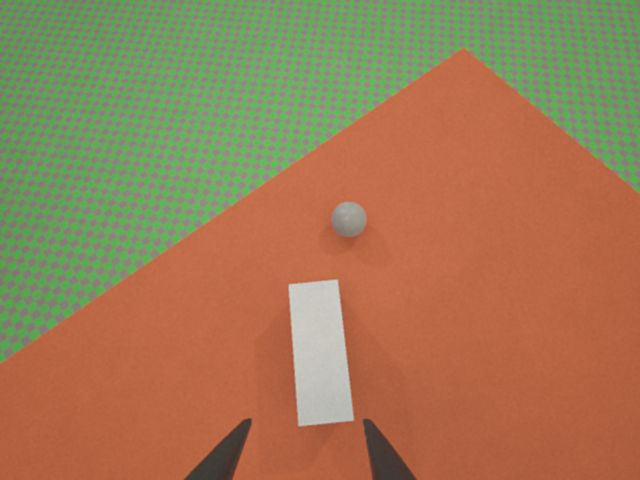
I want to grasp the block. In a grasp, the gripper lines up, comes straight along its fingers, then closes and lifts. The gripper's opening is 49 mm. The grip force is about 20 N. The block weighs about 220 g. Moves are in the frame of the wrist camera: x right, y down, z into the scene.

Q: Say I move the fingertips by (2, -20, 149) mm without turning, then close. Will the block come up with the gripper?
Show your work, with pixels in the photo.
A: Open fingertips: (288, 306) and (343, 306)
Their height above the table: 26 mm
Way in: clear.
The fingers overlap it by 36 mm from their tips.
Width at the pads: 40 mm
Once gripped, the pads press on it about 5° from head-on.
Weight: about 220 g
Center of mass: (320, 347)
The pads can hold that.
Answer: Yes.
